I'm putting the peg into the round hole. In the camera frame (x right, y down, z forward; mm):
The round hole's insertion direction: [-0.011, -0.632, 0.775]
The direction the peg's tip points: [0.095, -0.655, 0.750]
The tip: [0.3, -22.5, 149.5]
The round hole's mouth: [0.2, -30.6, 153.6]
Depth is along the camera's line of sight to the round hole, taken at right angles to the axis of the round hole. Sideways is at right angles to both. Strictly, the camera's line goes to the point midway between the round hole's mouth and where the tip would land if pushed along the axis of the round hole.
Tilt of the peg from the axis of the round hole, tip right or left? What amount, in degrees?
6° right
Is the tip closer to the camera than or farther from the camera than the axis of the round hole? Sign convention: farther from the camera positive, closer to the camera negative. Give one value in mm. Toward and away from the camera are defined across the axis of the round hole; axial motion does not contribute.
4
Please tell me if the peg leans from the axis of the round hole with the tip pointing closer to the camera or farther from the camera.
closer
